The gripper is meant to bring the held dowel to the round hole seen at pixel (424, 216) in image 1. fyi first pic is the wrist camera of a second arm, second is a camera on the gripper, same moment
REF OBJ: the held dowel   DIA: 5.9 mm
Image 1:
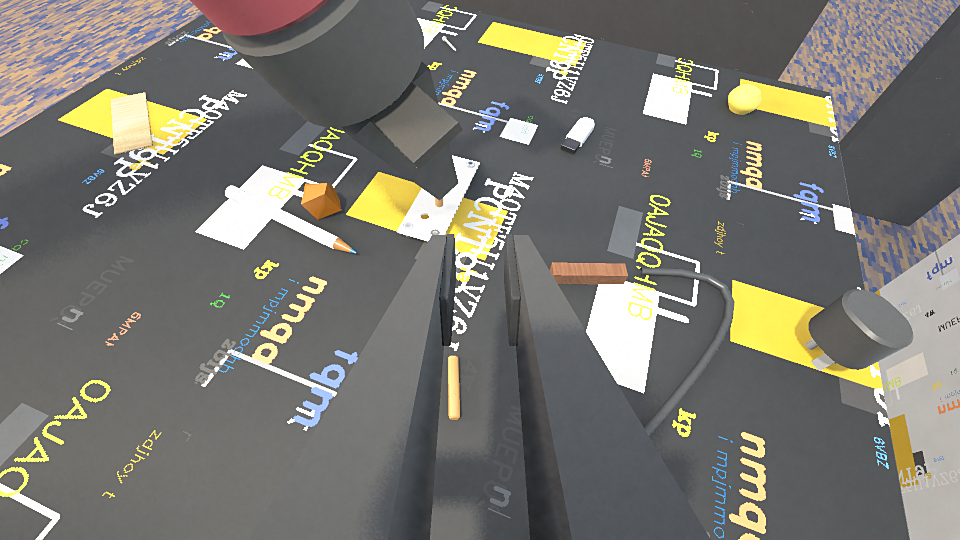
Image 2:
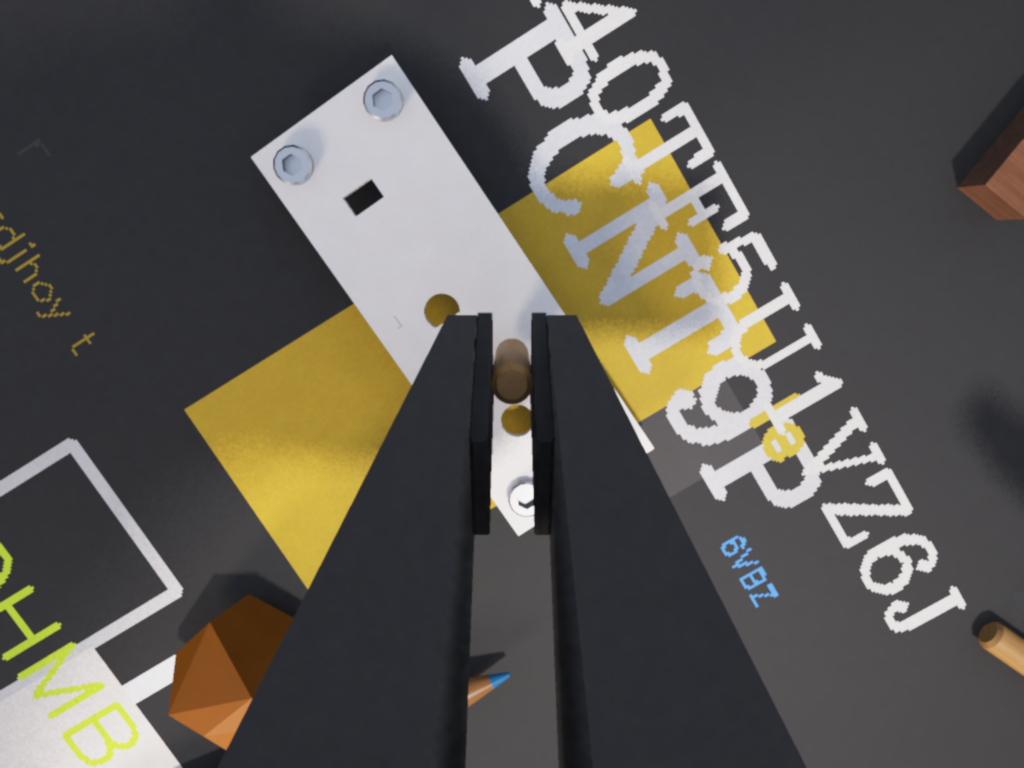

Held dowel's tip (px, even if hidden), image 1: [439, 205]
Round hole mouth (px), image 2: [517, 420]
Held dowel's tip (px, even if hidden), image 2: [511, 354]
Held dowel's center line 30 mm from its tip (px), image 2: [511, 380]
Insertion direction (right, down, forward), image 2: [0.00, -0.17, 0.99]
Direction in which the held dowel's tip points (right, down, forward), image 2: [0.00, -0.16, 0.99]
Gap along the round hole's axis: 2.3 mm
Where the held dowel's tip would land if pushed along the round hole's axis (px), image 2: [512, 352]
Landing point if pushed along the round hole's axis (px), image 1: [439, 207]
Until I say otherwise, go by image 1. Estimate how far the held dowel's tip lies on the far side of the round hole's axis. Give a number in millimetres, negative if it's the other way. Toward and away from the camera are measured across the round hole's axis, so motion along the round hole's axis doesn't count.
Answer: +7.5
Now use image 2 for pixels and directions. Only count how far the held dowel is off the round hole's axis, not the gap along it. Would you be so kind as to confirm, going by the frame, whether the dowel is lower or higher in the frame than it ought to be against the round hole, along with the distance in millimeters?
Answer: Higher, 12.7 mm
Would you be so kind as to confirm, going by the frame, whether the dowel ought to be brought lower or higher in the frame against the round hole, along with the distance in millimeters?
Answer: Lower, 12.7 mm
